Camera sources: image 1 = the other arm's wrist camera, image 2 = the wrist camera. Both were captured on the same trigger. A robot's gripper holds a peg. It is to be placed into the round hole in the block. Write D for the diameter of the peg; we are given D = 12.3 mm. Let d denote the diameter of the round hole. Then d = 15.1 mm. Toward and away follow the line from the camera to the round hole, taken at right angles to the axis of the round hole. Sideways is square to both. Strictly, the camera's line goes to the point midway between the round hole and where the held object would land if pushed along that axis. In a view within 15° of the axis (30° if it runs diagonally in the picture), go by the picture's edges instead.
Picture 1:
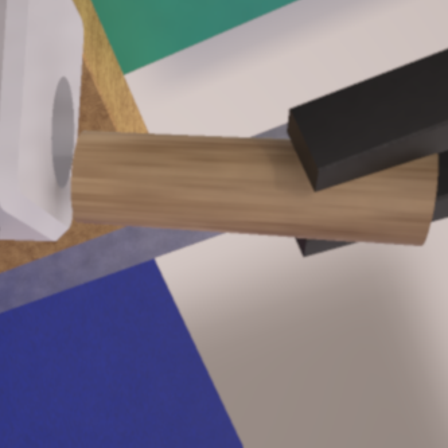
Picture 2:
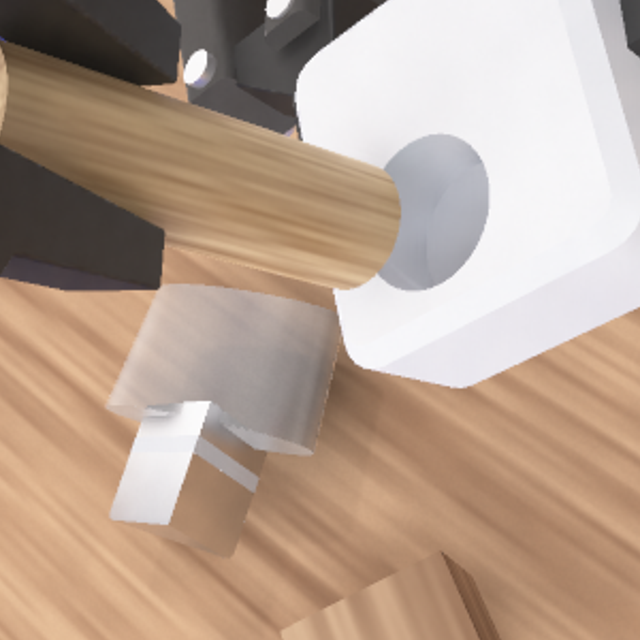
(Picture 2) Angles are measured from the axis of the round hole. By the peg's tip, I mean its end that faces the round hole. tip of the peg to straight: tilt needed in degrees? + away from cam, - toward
+2.6°
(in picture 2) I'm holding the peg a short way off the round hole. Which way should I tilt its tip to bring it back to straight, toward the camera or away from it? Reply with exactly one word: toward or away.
away
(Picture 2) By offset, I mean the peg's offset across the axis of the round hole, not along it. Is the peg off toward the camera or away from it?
away
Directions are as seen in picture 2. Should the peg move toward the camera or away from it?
toward
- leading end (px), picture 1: [81, 177]
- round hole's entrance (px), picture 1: [63, 133]
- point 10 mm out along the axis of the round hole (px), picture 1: [136, 133]
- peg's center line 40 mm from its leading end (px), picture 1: [399, 194]
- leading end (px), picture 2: [353, 227]
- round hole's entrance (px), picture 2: [424, 212]
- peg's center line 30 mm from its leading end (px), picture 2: [101, 153]
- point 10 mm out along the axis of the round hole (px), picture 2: [354, 188]
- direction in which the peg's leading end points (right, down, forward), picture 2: [0.78, 0.10, 0.62]
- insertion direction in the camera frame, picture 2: [0.75, 0.10, 0.65]
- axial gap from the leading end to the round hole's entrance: 3 mm
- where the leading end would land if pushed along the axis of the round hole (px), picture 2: [373, 233]
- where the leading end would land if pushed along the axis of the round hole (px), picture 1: [59, 176]
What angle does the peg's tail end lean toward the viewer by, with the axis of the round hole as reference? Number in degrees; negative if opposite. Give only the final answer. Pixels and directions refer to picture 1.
1.6
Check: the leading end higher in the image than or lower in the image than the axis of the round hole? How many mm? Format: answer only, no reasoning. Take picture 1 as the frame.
lower, 6 mm
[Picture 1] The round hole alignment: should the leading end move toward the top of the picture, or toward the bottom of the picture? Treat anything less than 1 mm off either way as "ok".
up
